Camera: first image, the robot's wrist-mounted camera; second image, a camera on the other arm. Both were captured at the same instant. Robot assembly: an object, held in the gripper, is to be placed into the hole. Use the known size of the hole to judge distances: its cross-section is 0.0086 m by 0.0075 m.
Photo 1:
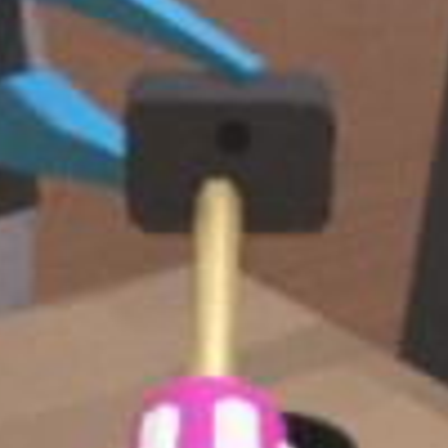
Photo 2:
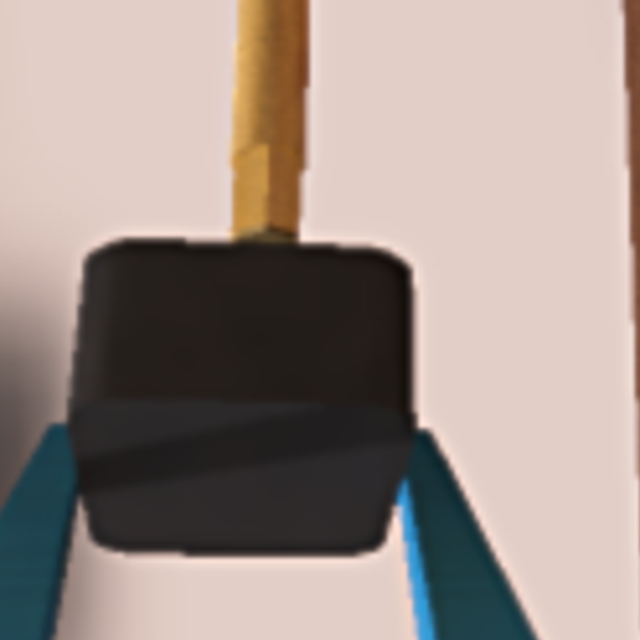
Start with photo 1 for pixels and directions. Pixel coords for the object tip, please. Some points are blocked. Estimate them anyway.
(218, 196)
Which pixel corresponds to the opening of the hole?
(233, 138)
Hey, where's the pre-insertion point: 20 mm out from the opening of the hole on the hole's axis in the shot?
(232, 180)
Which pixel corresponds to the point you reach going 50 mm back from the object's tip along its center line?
(213, 325)
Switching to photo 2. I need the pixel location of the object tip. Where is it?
(264, 246)
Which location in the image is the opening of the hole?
(177, 338)
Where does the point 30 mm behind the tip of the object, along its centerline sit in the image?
(273, 16)
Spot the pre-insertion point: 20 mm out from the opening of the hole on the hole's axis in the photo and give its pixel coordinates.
(189, 171)
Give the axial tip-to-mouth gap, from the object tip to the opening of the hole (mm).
9.4 mm
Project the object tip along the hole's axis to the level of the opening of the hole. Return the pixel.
(261, 328)
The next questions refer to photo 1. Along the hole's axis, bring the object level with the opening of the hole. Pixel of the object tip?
(218, 176)
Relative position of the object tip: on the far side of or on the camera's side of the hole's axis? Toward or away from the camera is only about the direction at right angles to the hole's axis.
Far side
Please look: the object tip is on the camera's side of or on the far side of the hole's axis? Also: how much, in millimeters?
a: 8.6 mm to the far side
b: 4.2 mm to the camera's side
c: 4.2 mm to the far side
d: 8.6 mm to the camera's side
a
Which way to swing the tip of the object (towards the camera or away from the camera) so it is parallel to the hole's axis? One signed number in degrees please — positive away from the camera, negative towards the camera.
0
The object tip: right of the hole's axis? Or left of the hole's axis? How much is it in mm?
Left, 2.8 mm
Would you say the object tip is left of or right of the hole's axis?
Left
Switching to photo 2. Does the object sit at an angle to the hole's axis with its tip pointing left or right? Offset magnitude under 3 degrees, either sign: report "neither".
neither
